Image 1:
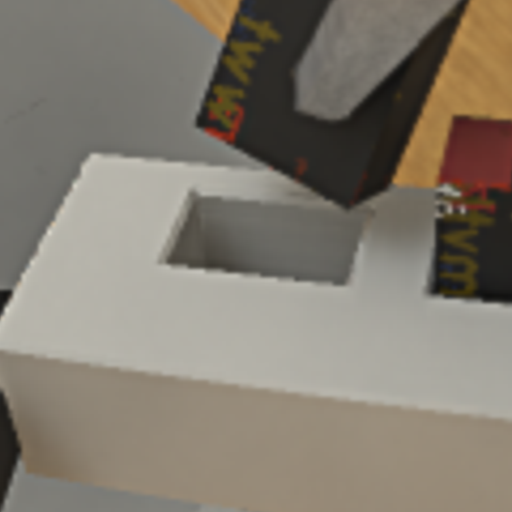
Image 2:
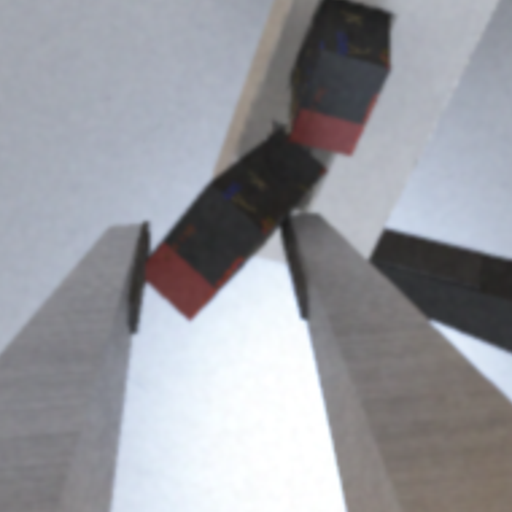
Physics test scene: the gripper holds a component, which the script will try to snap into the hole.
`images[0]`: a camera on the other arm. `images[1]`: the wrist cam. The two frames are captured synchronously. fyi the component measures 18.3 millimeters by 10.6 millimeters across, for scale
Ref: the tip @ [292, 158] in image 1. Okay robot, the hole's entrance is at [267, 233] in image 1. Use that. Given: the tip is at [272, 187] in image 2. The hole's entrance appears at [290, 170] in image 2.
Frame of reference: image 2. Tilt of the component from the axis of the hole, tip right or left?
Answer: right
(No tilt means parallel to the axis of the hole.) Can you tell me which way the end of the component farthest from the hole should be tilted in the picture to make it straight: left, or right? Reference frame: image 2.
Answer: Right
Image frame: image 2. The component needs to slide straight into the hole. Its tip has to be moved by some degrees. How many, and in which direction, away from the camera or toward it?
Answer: 24.3 degrees, toward the camera.
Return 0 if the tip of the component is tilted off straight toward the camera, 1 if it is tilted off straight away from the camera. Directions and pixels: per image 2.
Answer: 1
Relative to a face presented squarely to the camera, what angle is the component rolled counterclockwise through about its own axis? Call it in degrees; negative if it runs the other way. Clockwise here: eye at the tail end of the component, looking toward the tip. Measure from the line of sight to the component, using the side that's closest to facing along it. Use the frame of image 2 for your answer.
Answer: 7.0
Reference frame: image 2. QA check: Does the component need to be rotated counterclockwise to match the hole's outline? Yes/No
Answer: Yes
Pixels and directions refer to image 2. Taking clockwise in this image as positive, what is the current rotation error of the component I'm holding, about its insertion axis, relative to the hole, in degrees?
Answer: +16.6°
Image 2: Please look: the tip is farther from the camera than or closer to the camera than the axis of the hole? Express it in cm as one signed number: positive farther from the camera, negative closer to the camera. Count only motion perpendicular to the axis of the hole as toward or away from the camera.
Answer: -0.30
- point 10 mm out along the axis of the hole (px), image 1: [259, 157]
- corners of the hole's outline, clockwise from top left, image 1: [195, 190], [368, 208], [346, 281], [164, 260]
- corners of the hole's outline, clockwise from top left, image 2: [274, 123], [338, 140], [305, 215], [245, 200]
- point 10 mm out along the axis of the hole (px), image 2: [286, 211]
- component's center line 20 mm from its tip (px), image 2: [228, 226]
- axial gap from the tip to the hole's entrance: 0.76 cm
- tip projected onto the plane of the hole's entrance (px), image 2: [275, 156]
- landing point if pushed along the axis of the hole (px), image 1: [297, 214]
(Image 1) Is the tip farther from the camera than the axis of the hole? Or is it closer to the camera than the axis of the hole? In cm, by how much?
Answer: 0.26 cm farther
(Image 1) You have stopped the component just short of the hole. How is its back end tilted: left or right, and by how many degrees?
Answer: Right, 24.7°
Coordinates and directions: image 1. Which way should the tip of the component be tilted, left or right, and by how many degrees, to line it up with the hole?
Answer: Right, 24.7 degrees
